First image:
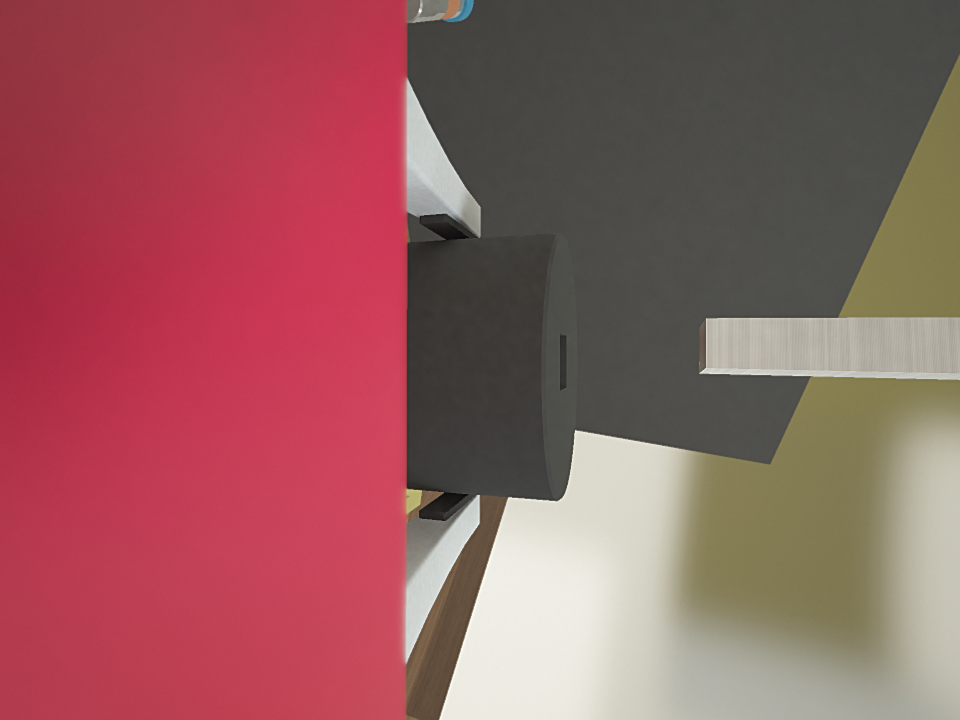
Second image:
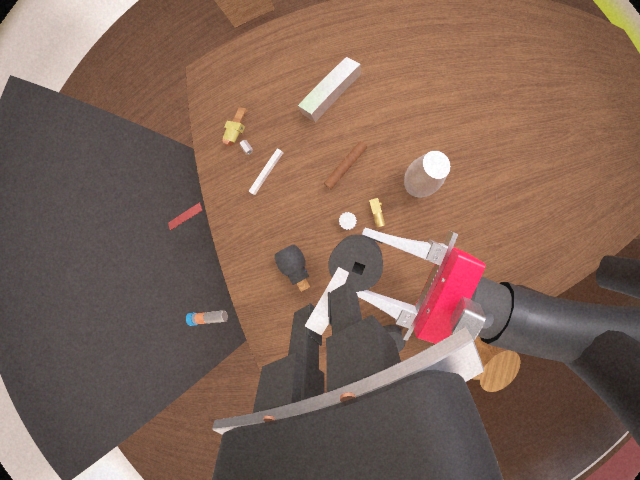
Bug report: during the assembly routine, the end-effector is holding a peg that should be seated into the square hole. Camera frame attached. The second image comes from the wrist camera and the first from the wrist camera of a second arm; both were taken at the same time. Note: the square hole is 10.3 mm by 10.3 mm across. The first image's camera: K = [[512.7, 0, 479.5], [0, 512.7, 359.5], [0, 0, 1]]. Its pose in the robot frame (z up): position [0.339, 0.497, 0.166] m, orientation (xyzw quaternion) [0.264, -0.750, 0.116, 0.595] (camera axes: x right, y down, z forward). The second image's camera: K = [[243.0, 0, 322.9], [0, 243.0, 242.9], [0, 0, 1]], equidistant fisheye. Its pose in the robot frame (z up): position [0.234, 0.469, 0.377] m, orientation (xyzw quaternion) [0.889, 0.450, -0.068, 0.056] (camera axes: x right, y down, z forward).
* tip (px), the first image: (702, 346)
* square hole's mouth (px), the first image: (563, 361)
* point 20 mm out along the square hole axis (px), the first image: (676, 362)
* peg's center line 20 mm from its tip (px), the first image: (817, 348)
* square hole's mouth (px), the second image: (358, 268)
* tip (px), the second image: (341, 274)
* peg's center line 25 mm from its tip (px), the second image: (336, 284)
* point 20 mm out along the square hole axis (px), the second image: (356, 274)
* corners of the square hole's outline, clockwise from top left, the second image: (355, 261), (365, 265), (361, 275), (351, 271)
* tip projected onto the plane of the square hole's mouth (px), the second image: (344, 266)
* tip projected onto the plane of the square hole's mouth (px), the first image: (570, 347)

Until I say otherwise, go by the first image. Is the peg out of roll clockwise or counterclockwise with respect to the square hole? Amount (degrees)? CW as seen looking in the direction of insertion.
8° clockwise

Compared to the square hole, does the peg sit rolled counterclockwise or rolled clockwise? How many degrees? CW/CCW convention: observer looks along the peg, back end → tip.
8° clockwise

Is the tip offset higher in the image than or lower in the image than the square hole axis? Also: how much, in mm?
3 mm higher

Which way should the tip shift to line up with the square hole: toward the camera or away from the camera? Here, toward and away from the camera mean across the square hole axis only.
toward

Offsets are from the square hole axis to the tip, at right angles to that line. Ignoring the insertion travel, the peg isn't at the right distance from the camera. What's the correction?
Bring it closer to the camera.

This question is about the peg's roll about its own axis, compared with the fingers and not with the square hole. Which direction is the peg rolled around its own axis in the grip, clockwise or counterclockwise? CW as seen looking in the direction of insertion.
counterclockwise
